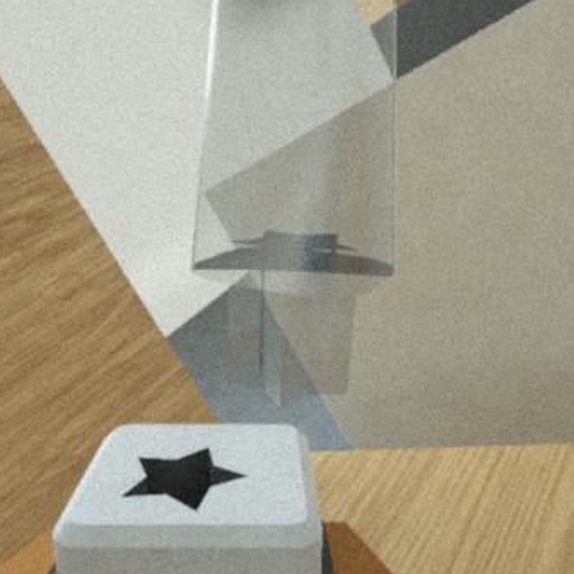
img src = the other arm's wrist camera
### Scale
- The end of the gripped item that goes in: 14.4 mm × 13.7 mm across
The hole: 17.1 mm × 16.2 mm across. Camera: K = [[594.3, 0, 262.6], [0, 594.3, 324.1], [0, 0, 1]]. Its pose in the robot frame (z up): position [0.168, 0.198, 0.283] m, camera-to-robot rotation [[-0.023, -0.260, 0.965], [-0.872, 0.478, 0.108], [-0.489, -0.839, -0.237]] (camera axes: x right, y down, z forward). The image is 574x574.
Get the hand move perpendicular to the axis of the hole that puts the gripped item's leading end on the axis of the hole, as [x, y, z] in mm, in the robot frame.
[3.9, 12.2, 6.9]

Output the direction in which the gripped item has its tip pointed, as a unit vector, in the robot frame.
[0.08, 0.51, -0.86]

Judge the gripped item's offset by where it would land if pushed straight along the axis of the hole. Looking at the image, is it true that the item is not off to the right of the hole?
No

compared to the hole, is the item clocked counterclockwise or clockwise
clockwise

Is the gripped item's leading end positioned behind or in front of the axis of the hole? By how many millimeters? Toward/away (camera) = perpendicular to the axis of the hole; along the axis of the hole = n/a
in front, 4 mm

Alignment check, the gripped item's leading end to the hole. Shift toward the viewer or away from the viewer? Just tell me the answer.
away

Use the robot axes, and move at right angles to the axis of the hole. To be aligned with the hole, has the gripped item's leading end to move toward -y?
no

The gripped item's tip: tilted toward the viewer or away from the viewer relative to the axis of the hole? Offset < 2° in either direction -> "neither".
away

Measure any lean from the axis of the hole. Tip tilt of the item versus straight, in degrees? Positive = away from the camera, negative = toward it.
+4.3°

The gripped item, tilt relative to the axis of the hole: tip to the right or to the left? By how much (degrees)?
left, 1.1°

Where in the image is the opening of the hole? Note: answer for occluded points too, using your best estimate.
[182, 475]

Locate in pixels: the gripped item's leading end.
[289, 380]

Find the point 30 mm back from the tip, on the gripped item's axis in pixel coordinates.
[300, 122]

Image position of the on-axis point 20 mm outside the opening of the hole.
[177, 333]

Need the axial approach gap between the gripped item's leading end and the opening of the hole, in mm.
15 mm

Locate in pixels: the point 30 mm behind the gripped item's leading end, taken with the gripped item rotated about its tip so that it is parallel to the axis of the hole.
[292, 122]

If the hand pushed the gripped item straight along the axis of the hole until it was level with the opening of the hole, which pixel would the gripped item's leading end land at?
[287, 489]

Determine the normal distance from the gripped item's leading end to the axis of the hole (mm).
14 mm
